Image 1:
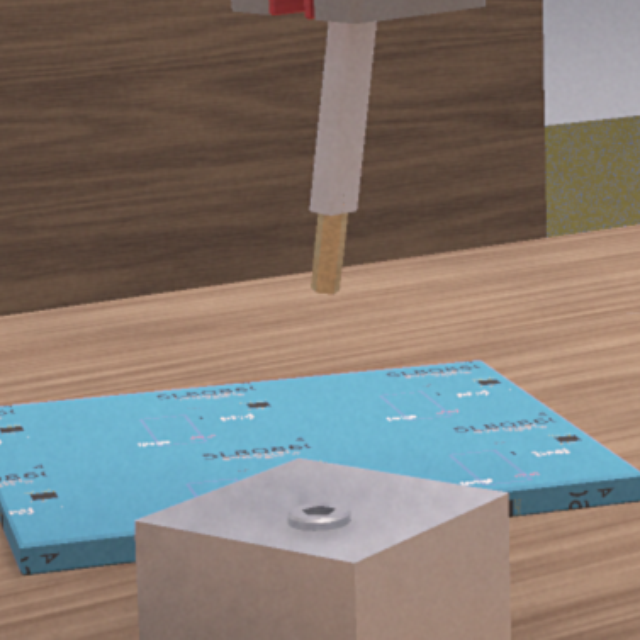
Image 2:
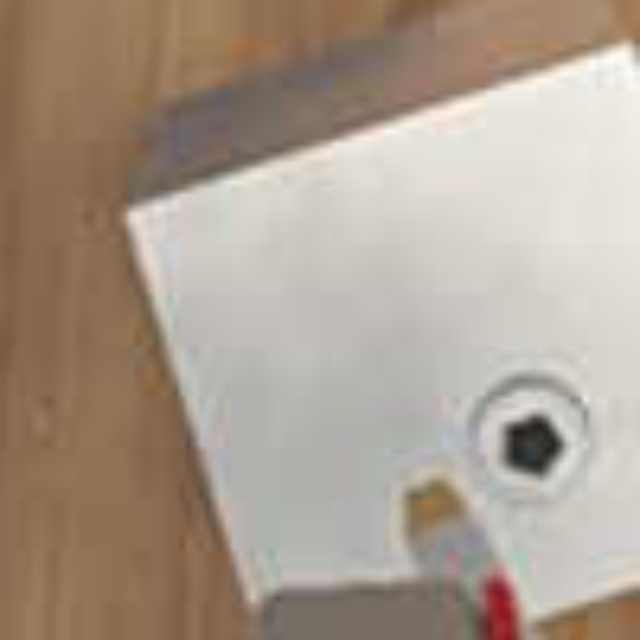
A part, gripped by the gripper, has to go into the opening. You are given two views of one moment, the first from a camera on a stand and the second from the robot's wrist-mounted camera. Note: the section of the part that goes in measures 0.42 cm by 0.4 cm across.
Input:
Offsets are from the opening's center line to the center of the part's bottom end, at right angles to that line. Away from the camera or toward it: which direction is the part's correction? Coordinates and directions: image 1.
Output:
Toward the camera.
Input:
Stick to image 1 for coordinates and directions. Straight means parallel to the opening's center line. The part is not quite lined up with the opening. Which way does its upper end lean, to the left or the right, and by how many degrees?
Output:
To the right, 7°
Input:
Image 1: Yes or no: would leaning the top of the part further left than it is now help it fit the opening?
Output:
yes
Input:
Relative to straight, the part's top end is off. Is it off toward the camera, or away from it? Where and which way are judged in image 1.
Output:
toward
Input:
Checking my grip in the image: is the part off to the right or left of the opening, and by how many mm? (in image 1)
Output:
Right, 2 mm
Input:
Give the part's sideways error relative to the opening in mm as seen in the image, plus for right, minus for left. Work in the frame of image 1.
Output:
+2 mm
